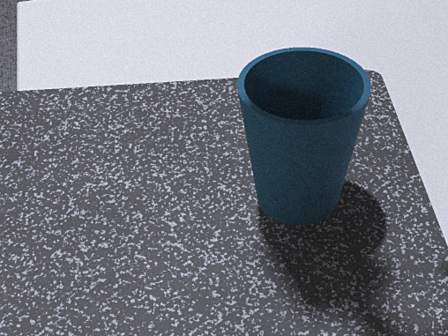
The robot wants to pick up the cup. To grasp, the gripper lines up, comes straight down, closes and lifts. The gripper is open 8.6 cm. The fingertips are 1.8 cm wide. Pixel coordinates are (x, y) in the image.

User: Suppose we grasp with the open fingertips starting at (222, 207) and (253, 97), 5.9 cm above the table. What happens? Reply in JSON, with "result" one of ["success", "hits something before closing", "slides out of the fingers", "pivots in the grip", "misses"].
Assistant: {"result": "hits something before closing"}
